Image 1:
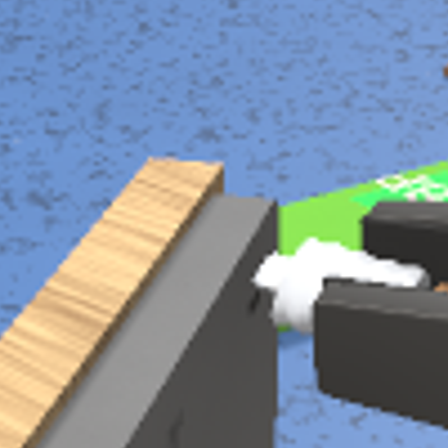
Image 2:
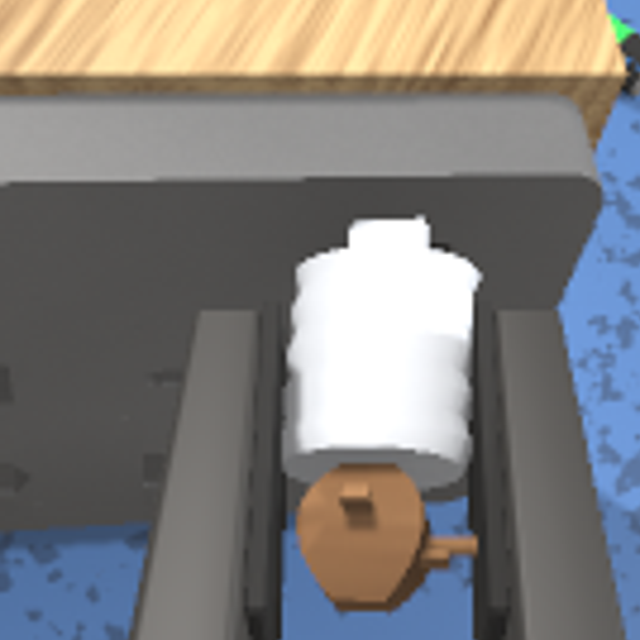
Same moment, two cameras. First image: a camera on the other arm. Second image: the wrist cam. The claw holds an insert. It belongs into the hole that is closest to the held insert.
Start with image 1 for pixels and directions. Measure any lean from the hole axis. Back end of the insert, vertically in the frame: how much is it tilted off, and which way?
9°, down

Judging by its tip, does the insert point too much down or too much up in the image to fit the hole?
up

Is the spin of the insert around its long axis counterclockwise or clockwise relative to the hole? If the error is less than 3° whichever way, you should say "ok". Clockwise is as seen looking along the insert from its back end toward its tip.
counterclockwise

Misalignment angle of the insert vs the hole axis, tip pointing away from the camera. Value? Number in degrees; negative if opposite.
8

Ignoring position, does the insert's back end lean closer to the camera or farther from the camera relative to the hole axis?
closer

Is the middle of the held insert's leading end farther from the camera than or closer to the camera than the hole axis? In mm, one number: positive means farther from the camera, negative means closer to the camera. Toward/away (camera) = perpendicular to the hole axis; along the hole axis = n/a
-6.6

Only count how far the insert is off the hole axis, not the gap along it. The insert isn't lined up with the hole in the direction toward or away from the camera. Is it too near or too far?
Too near
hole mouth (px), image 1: (253, 304)
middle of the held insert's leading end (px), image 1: (260, 271)
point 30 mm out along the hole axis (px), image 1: (427, 323)
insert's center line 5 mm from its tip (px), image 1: (288, 279)
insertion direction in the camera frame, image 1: [-0.92, -0.09, 0.39]
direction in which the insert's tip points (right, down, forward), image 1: [-0.83, -0.25, 0.50]
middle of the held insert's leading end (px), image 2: (390, 224)
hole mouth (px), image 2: (408, 253)
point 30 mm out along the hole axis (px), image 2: (454, 507)
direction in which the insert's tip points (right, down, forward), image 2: [0.07, -0.87, 0.49]
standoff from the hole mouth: 2.0 mm
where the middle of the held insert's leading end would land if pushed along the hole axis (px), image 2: (387, 208)
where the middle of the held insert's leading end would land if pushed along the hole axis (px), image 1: (249, 270)

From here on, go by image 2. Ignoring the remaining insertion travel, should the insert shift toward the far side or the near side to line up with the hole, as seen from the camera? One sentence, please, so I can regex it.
It should shift toward the far side.
